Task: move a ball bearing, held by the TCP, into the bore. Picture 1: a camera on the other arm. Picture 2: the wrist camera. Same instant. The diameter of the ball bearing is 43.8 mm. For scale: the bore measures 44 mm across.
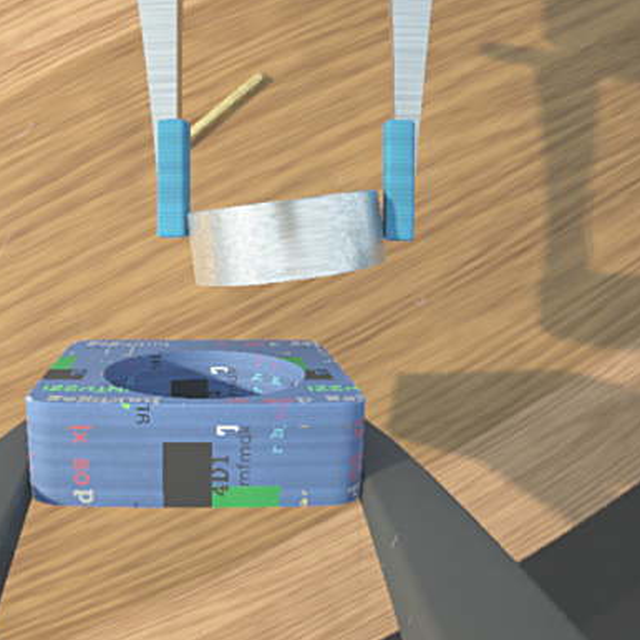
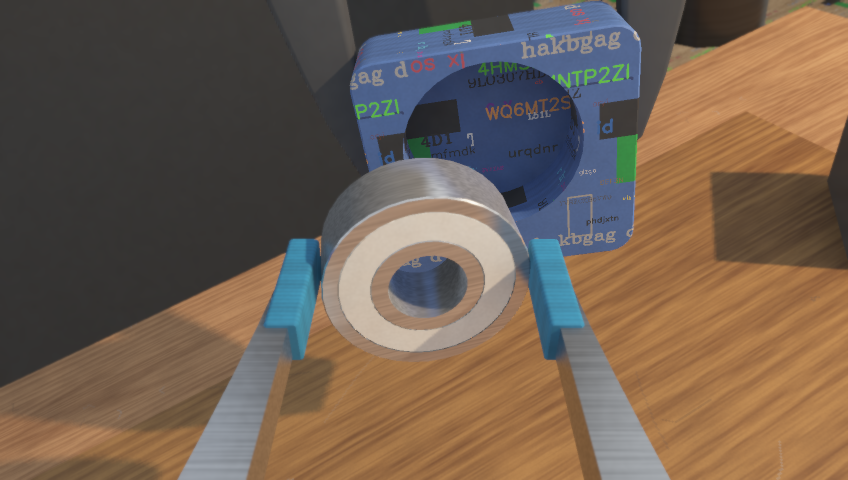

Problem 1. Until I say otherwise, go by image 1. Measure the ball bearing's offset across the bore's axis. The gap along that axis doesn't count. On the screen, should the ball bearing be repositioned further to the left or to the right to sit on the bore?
It should be repositioned further to the left.
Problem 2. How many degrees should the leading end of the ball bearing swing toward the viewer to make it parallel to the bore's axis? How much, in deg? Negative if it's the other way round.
-1
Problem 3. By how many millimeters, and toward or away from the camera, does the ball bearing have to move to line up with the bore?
11 mm toward the camera.
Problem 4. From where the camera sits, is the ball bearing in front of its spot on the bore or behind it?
behind
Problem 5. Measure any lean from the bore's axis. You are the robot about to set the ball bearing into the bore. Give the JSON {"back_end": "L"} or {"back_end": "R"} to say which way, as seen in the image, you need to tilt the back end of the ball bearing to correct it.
{"back_end": "R"}
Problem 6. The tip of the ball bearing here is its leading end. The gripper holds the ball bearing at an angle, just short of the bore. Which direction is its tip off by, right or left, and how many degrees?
Right, 8 degrees
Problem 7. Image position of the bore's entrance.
(204, 371)
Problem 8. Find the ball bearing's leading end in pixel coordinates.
(291, 270)
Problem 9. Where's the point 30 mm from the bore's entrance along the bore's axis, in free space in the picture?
(204, 233)
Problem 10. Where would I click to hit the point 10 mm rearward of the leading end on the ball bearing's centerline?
(285, 227)
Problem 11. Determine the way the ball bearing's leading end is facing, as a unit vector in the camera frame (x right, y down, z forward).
[0.14, 0.99, 0.10]
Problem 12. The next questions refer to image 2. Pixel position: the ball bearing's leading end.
(418, 243)
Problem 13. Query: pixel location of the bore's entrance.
(492, 150)
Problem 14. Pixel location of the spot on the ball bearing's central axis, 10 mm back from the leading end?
(424, 270)
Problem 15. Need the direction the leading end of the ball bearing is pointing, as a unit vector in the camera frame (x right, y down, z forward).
[-0.14, -0.57, 0.81]
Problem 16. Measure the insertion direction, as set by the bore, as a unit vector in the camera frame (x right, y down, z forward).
[0.00, -0.57, 0.82]
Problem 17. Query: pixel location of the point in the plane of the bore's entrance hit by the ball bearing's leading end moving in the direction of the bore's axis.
(418, 196)
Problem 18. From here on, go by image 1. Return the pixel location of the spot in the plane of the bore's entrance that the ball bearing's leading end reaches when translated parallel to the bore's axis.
(289, 360)
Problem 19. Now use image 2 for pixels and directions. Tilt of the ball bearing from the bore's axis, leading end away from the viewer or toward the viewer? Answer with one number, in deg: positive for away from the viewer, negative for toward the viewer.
-1
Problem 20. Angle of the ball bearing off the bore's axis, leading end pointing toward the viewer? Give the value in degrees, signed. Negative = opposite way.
+1
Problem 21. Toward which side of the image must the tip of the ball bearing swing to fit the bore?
Right
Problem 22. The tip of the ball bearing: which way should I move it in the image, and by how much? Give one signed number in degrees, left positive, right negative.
-8°
